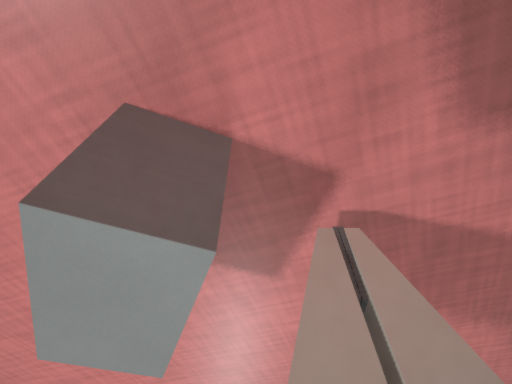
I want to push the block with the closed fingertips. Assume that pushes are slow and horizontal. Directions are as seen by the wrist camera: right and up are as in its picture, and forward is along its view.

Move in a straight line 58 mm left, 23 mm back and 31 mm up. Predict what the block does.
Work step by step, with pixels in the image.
The push goes from (333, 242) to (129, 133).
In the image, it goes mostly left.
The center of mass is at (143, 239). Projected to the push's height, it's at (153, 215).
The push's line passes above the center of mass.
Pushing left, above the center of mass, turns it counterclockwise.
Answer: It slides, and turns counterclockwise by about 60° (seen from above).
